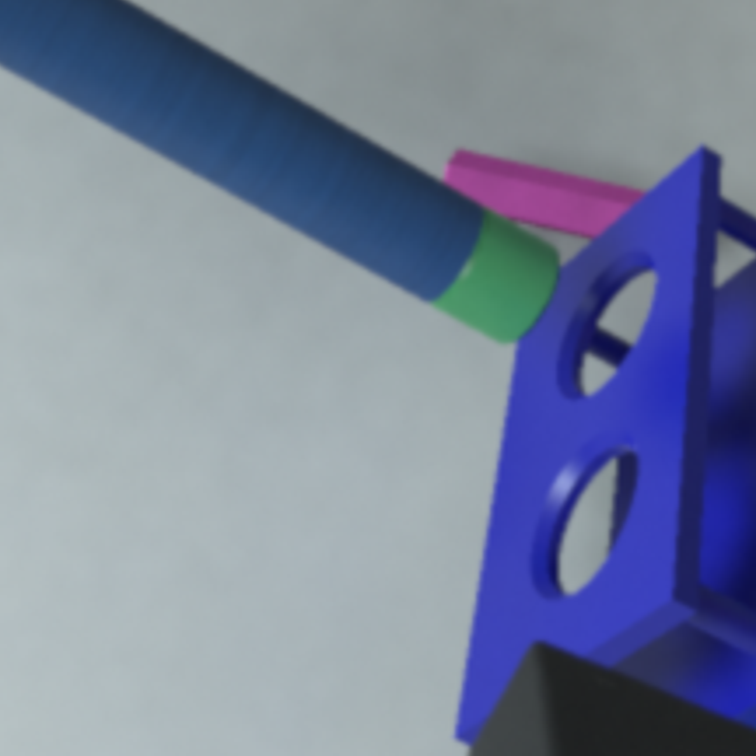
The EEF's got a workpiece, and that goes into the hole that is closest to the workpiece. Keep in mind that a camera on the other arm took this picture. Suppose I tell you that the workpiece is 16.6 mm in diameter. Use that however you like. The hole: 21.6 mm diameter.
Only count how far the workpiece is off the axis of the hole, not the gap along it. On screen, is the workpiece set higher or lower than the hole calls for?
lower
